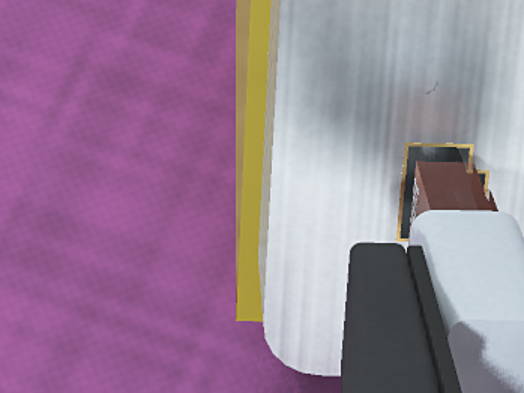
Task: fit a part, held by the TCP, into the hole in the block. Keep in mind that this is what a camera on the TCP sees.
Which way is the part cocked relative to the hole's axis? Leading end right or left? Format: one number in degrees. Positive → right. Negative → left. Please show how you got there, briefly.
Leading end at (440, 206)
30 mm back along its center line: (482, 342)
If it were straight, that would be at (481, 342)
The difference has a component of 0.1 px right
At about 10.17 px/mm, that's 0.1 / 10.17 = 0.0 mm
Its rear end leans asin(0.0 / 30) = 0° that way
=> 0
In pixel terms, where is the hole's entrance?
(434, 193)
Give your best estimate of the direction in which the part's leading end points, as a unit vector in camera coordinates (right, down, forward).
[0.02, -0.43, 0.90]
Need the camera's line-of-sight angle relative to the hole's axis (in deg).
28°
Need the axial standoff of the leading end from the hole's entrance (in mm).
3.6 mm
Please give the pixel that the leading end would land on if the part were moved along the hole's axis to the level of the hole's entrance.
(435, 192)
